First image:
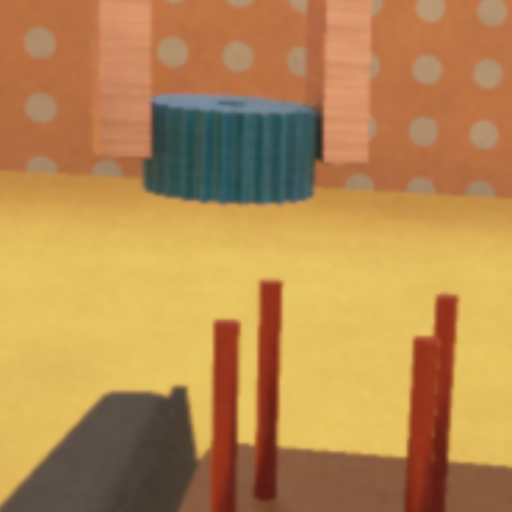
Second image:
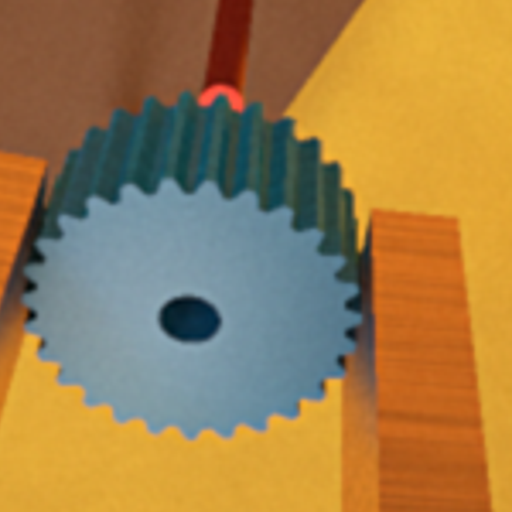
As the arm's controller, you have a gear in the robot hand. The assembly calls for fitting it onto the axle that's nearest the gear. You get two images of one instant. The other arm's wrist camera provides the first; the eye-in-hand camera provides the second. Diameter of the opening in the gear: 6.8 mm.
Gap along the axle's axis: 30 mm
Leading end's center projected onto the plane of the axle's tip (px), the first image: (227, 321)
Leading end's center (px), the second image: (203, 223)
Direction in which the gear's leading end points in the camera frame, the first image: [-0.08, 0.96, 0.26]
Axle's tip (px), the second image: (221, 104)
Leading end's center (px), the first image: (229, 191)
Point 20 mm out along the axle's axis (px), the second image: (210, 179)
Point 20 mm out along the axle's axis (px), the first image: (228, 234)
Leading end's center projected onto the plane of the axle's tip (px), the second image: (220, 105)
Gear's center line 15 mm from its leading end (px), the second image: (192, 297)
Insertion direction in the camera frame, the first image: [-0.08, 0.96, 0.26]
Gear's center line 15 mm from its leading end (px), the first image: (231, 122)
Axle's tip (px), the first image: (226, 321)
